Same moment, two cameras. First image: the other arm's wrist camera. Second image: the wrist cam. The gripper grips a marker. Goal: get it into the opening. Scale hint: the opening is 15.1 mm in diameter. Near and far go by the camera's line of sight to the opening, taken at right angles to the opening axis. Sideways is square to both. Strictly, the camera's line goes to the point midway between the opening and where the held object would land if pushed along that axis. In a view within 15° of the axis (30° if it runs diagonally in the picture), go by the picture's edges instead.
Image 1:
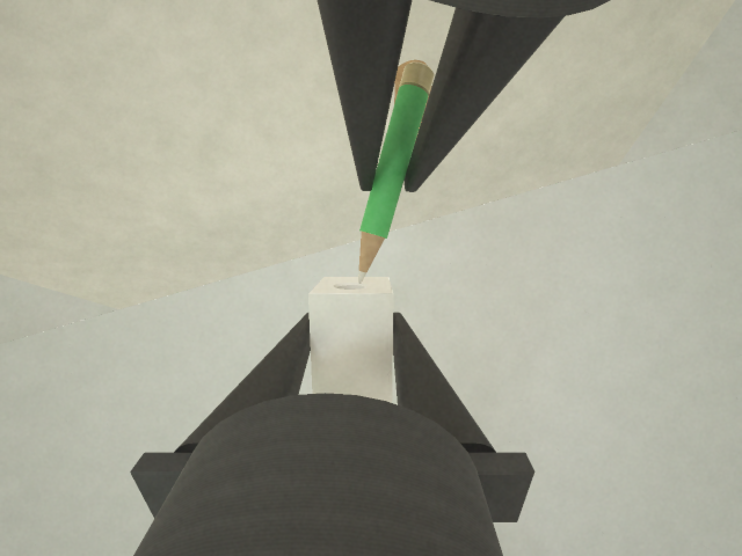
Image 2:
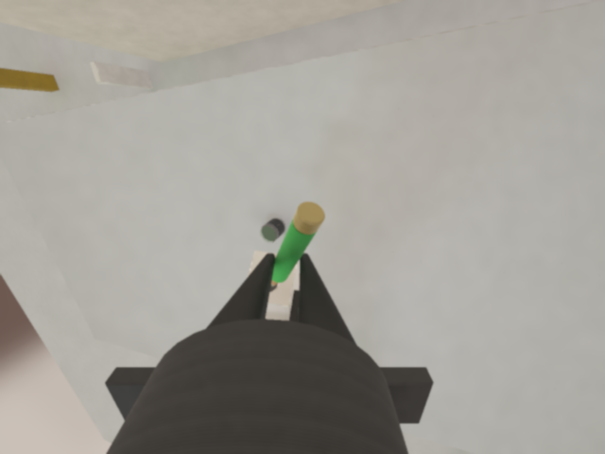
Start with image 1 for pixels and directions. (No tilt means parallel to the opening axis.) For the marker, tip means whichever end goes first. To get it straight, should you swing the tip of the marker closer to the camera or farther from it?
farther
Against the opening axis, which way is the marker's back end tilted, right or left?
right
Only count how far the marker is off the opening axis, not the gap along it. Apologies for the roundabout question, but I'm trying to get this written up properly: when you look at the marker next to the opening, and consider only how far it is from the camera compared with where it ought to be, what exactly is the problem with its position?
It's too close to the camera
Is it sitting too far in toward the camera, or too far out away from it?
Too far in toward the camera
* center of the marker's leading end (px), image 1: (359, 283)
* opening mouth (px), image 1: (351, 285)
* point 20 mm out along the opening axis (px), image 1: (350, 245)
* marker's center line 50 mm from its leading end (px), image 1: (388, 181)
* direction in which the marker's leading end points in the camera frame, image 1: [-0.28, 0.95, 0.12]
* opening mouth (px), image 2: (268, 282)
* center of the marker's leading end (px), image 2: (272, 285)
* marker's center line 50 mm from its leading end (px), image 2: (287, 258)
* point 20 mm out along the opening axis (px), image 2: (265, 273)
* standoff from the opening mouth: 1.5 mm
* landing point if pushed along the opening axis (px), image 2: (272, 286)
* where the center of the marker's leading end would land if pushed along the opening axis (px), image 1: (359, 286)
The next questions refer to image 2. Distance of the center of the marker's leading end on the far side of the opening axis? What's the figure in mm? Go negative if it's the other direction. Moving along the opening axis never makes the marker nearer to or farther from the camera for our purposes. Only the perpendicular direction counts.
-3.9
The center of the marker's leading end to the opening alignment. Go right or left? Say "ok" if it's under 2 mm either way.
left
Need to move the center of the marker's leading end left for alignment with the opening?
yes
